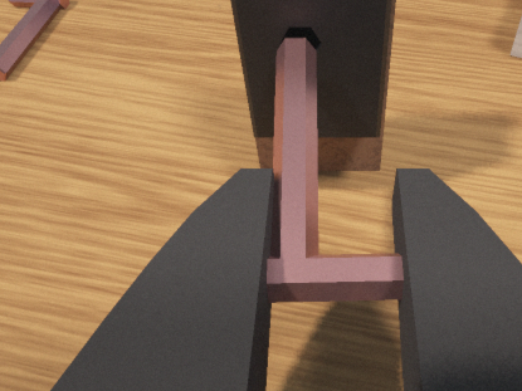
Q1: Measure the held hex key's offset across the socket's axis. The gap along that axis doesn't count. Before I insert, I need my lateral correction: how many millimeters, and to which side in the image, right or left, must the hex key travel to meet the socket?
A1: 1 mm, right

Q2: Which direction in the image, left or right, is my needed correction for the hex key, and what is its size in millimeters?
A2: Right, 1 mm

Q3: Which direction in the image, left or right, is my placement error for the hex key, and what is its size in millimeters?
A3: Left, 1 mm

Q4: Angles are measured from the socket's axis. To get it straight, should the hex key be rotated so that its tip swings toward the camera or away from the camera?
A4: Away from the camera

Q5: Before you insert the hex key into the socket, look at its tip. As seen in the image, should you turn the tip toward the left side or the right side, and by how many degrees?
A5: The right side, 3 degrees
